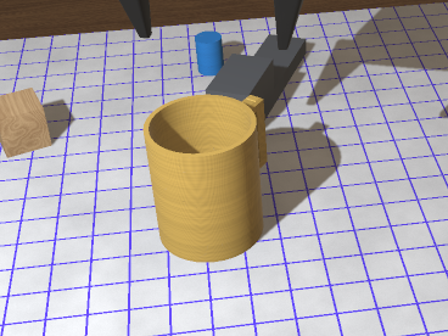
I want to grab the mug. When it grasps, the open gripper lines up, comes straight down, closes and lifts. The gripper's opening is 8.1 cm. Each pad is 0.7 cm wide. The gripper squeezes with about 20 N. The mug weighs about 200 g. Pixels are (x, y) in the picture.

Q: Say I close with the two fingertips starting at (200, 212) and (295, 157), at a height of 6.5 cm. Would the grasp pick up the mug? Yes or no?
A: No
